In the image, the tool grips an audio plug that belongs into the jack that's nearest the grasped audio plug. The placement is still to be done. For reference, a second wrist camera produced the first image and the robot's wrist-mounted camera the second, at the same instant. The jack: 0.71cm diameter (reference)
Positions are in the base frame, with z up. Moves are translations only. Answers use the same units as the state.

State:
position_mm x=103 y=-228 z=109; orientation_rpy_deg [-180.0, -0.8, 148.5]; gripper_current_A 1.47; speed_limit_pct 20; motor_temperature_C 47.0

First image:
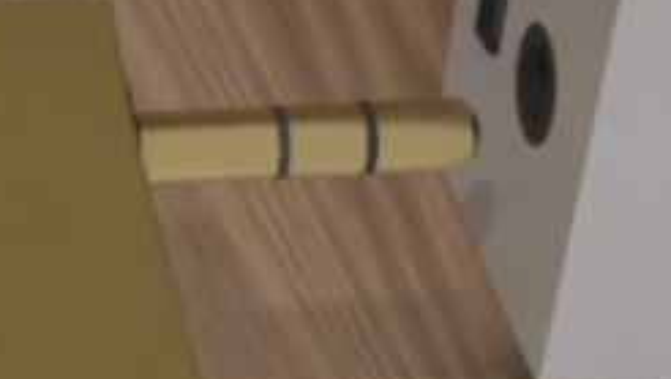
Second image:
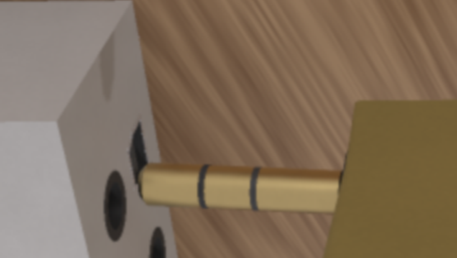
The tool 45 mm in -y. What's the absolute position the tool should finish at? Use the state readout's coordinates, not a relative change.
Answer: x=103 y=-273 z=109
